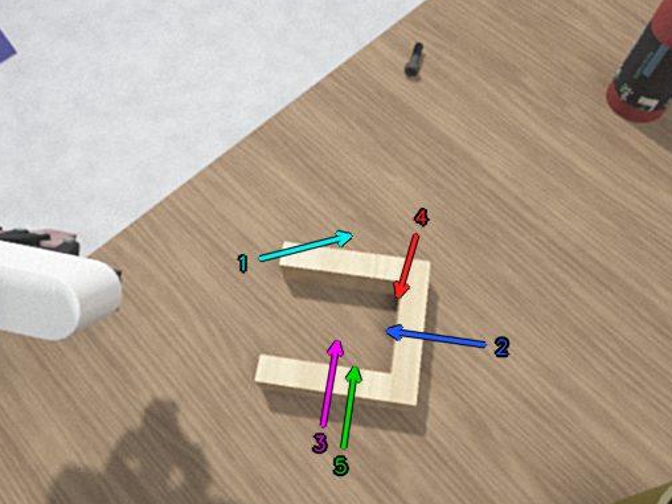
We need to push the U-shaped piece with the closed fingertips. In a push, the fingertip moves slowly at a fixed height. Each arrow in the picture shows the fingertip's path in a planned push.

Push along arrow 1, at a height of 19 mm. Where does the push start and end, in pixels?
From (260, 258) to (349, 236)

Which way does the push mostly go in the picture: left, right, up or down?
right

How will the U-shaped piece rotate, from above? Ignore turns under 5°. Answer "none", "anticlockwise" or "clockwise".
clockwise
